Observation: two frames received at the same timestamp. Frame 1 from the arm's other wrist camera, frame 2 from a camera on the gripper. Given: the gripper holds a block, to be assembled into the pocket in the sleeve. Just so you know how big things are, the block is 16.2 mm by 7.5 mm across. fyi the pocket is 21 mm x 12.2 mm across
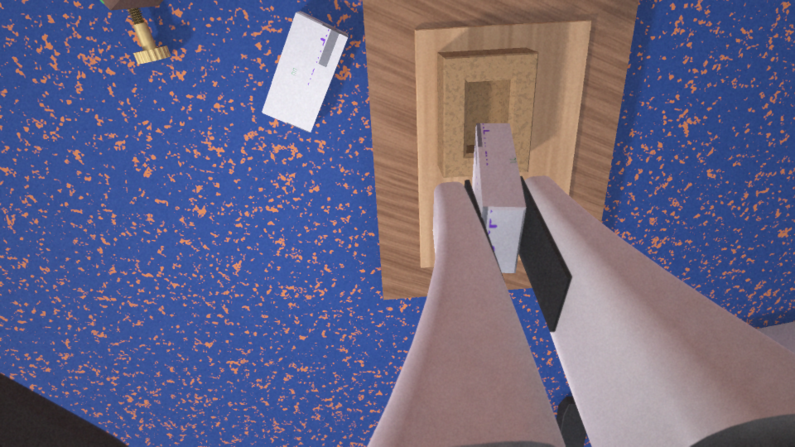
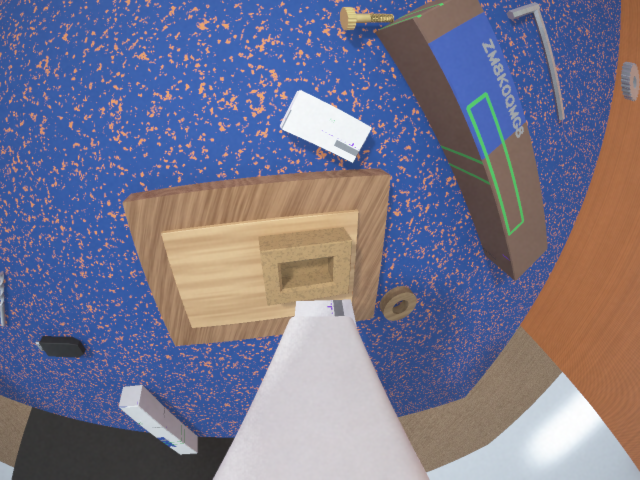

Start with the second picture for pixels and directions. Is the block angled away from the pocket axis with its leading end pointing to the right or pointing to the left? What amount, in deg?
9.3° right
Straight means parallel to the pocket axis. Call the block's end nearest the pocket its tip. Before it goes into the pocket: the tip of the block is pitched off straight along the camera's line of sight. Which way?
Away from the lens
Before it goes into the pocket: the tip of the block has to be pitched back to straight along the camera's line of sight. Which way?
Toward the lens
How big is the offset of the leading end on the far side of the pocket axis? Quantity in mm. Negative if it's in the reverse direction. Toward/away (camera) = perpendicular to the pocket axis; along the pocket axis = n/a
-6.7
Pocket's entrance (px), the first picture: (488, 118)
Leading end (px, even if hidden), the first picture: (490, 153)
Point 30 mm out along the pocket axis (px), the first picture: (520, 150)
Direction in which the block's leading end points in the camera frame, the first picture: [0.09, -0.63, 0.77]
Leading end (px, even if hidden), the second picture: (323, 310)
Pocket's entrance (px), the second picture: (308, 274)
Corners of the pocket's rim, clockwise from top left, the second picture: (280, 265), (334, 258), (333, 283), (283, 290)
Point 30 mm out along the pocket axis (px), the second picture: (327, 329)
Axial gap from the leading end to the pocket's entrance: 28.1 mm
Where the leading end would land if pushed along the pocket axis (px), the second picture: (305, 260)
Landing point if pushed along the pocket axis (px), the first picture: (465, 123)
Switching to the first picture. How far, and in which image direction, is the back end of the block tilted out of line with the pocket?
9.5° to the left
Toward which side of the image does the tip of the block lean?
Right
